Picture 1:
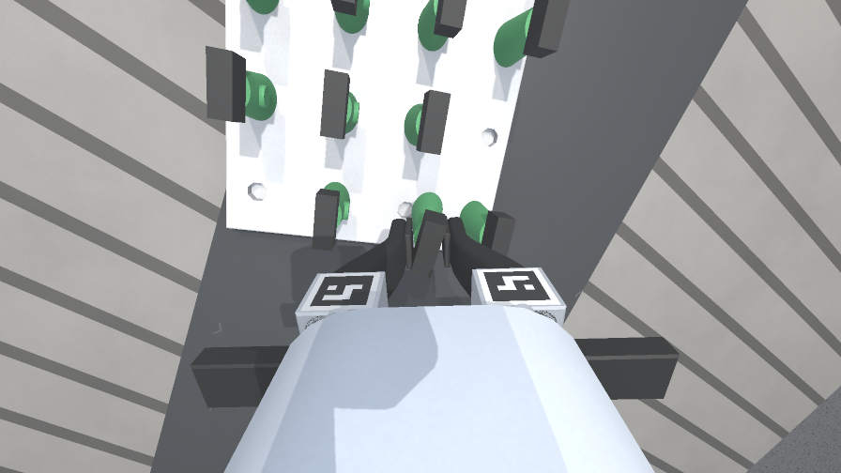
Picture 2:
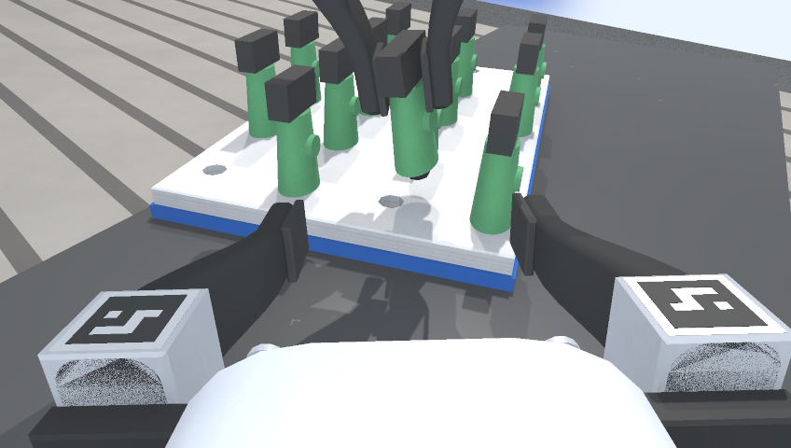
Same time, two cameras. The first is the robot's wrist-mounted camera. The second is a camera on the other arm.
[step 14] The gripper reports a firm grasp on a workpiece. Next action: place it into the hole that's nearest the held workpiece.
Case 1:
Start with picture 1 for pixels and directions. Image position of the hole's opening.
[406, 210]

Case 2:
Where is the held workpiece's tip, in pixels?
[426, 208]

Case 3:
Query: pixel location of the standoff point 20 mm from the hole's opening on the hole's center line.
[410, 219]

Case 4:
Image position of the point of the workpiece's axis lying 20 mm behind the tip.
[427, 222]

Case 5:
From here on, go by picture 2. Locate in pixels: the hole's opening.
[391, 201]

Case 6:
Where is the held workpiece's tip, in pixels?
[418, 174]

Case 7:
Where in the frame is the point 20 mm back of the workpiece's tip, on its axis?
[411, 124]

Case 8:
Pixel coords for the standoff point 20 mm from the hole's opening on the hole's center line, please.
[392, 151]

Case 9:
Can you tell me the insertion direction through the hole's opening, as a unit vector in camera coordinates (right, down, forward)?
[-0.03, 0.84, 0.55]

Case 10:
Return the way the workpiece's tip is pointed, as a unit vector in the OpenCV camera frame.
[0.13, 0.78, 0.61]

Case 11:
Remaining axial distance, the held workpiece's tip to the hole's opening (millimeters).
10.4 mm

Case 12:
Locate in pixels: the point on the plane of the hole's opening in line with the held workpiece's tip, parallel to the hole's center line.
[417, 199]

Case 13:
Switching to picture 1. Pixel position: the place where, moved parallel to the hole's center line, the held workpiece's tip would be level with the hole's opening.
[423, 203]

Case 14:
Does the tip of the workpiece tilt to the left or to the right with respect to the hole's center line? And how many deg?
9° right

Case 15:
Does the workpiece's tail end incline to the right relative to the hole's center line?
No

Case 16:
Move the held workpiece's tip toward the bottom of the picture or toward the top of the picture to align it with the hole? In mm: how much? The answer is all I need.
3.2 mm down

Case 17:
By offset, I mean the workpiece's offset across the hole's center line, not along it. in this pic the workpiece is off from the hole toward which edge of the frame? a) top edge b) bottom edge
a

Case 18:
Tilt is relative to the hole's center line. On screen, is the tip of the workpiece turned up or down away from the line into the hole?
up
